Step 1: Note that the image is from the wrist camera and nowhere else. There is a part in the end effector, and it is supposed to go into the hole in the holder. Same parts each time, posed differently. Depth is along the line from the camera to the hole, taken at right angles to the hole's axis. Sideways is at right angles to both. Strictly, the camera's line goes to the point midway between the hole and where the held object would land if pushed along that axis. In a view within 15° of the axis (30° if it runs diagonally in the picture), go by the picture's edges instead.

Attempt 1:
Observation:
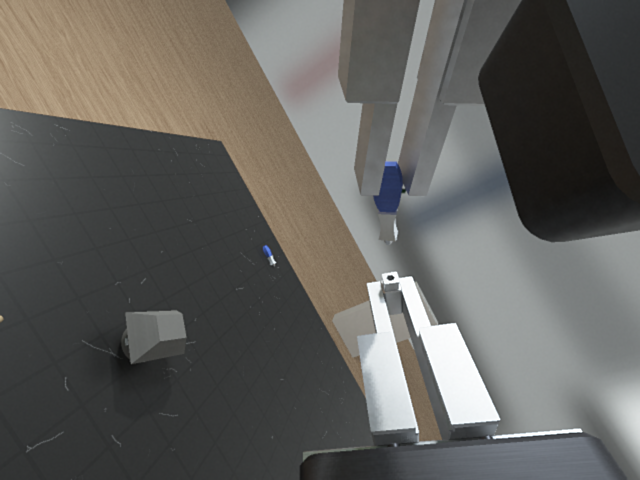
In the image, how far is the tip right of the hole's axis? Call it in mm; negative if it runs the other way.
0.0
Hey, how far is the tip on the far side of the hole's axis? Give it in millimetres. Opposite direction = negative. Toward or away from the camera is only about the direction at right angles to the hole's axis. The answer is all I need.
+0.3
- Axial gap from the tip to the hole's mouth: 27.0 mm

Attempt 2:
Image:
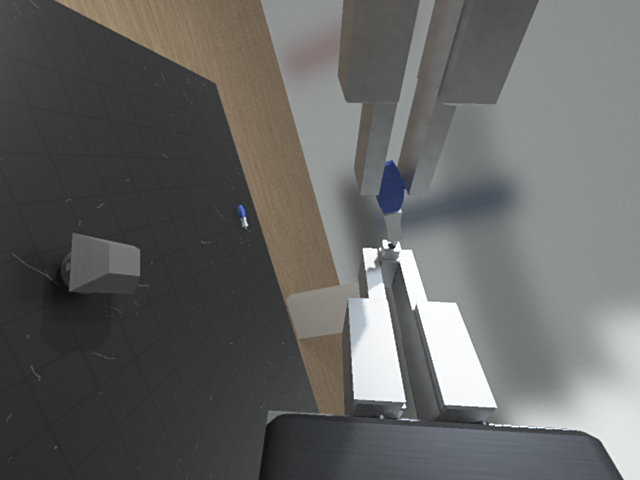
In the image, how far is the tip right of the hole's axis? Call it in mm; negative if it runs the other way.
+1.4
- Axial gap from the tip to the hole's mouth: 1.7 mm

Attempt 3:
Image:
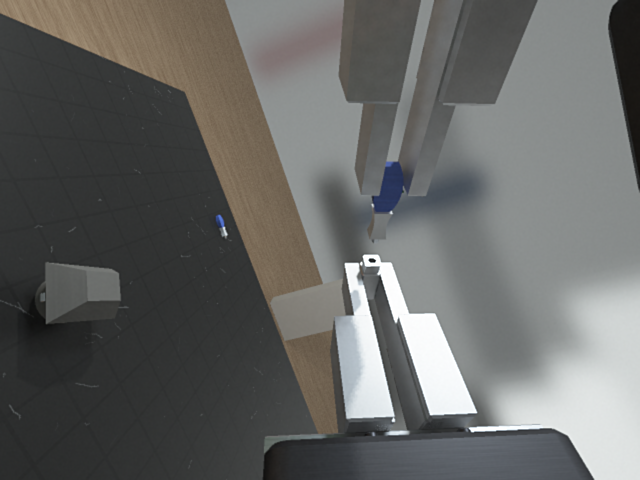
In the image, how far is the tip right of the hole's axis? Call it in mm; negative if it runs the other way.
-0.8
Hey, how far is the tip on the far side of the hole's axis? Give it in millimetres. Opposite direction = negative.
+3.1
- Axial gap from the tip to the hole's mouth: 11.5 mm

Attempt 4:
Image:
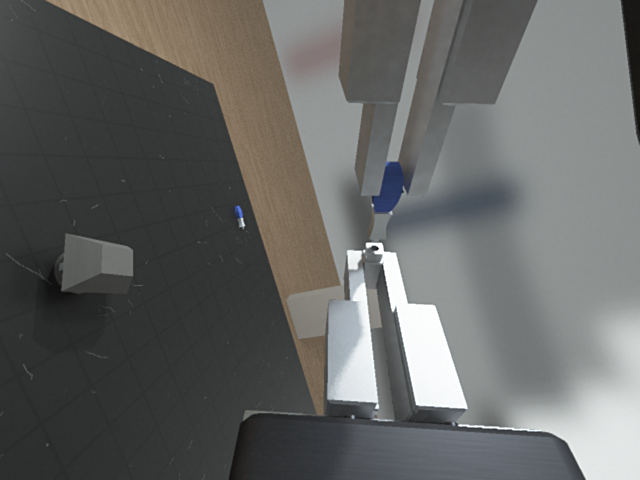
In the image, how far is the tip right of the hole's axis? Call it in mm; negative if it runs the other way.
-0.9
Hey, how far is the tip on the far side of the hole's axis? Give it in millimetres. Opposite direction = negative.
+2.1
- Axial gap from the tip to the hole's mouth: 2.7 mm

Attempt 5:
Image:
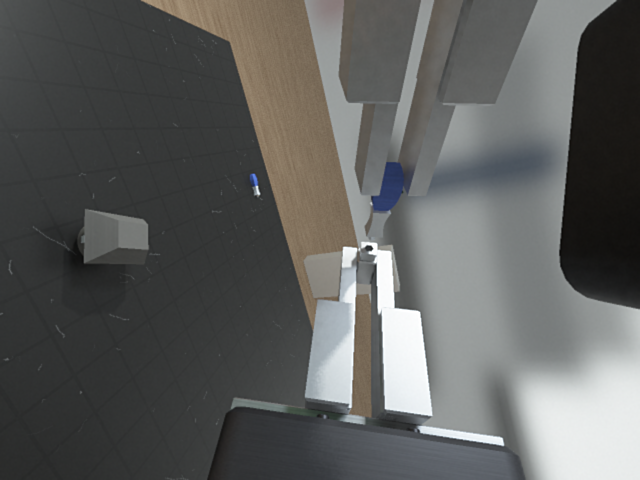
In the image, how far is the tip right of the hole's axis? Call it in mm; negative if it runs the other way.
0.0
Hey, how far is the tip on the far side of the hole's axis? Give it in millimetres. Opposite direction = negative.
+3.5
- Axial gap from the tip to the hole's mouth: 4.1 mm

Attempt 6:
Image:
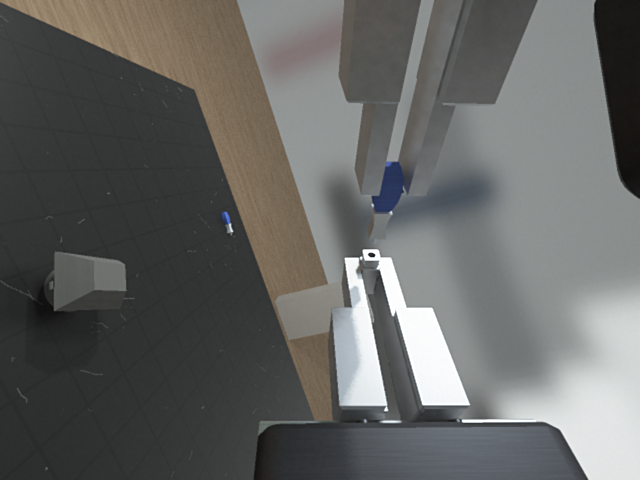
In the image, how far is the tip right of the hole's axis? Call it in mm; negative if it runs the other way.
0.0
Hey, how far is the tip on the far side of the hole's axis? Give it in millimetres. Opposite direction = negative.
0.0
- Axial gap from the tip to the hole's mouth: 10.2 mm

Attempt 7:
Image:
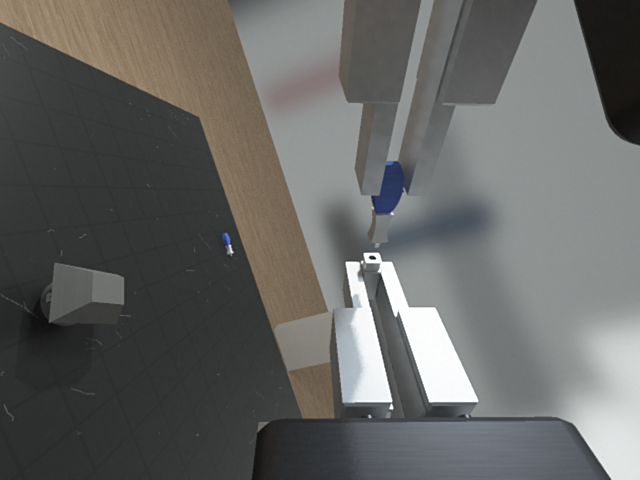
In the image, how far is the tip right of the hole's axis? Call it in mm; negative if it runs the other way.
+0.5
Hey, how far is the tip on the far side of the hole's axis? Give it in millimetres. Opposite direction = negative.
-3.4
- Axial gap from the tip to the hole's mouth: 11.3 mm

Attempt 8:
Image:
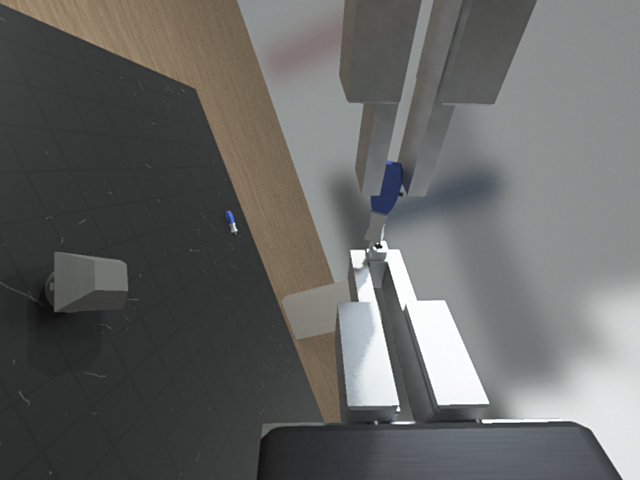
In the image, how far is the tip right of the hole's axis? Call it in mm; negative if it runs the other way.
-3.6
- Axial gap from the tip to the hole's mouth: 0.8 mm
